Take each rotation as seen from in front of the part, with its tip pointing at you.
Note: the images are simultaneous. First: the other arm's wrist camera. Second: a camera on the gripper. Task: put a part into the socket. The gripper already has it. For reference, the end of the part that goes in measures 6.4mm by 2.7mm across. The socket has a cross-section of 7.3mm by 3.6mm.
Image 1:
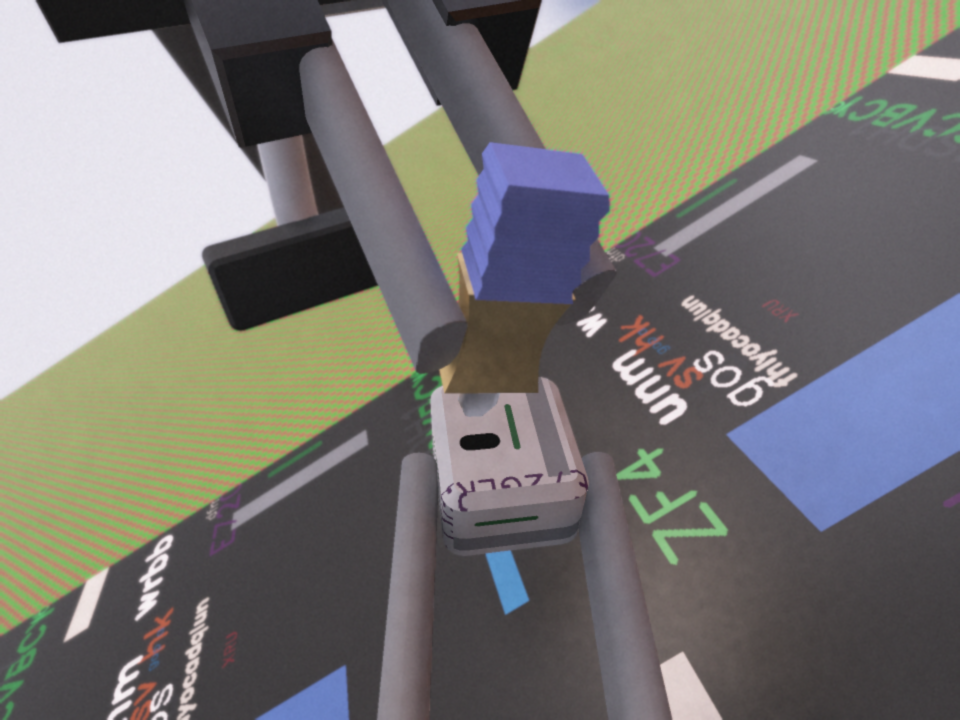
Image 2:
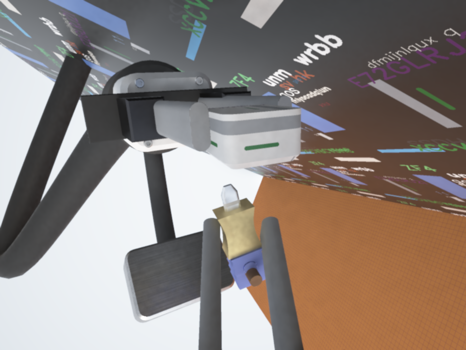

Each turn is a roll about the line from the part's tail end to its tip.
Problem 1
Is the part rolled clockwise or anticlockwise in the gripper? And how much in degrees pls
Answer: Anticlockwise, 15°
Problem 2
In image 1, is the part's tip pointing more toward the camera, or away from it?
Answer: Away
